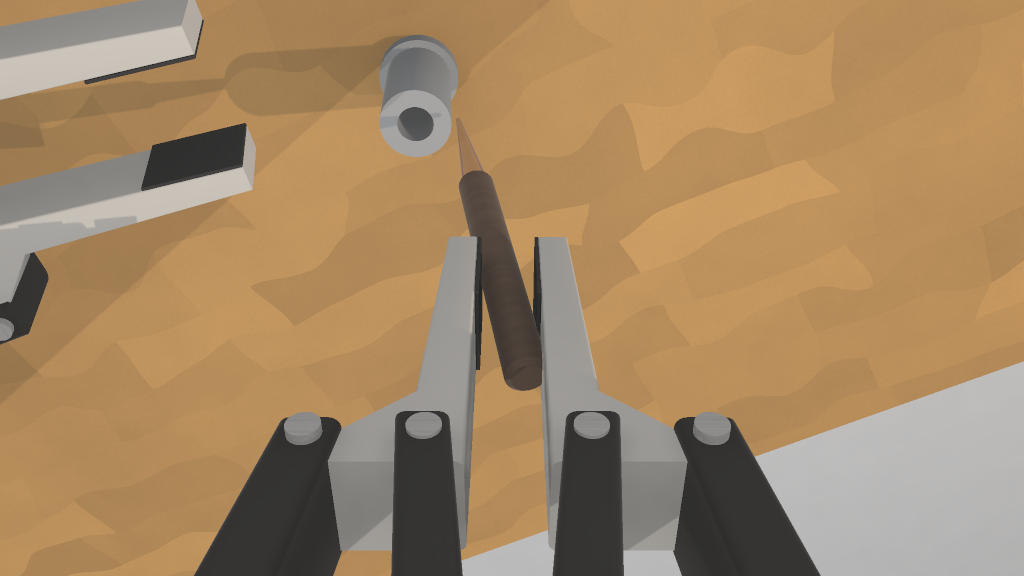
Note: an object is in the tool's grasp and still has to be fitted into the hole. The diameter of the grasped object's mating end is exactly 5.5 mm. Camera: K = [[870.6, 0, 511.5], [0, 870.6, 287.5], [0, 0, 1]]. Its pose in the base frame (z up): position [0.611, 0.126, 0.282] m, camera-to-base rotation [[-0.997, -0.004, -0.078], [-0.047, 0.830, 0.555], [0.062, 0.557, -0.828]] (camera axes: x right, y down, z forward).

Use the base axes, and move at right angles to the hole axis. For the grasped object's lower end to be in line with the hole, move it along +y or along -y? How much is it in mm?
+y, 3.0 mm
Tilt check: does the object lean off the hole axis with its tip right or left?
Left
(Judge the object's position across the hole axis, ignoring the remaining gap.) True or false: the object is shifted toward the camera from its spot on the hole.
True
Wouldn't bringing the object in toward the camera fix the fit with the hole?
No
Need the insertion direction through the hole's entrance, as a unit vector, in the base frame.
[0.00, 0.00, -1.00]
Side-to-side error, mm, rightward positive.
10.3 mm
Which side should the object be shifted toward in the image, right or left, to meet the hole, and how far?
Left, 10.3 mm
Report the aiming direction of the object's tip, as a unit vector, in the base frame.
[0.11, -0.06, -0.99]
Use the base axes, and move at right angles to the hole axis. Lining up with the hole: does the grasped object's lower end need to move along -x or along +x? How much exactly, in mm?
+x, 10.4 mm
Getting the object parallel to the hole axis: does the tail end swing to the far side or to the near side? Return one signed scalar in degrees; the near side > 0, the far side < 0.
3
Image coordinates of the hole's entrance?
(415, 124)
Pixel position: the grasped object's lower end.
(458, 119)
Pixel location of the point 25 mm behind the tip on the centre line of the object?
(472, 171)
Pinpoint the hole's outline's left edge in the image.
(397, 123)
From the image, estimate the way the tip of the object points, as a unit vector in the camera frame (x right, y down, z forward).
[-0.17, -0.60, 0.78]
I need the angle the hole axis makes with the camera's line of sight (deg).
23°
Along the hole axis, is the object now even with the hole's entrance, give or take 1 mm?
No
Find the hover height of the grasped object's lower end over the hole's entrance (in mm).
3.8 mm
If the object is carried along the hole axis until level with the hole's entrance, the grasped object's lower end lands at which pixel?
(458, 113)
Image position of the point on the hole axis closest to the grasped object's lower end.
(415, 130)
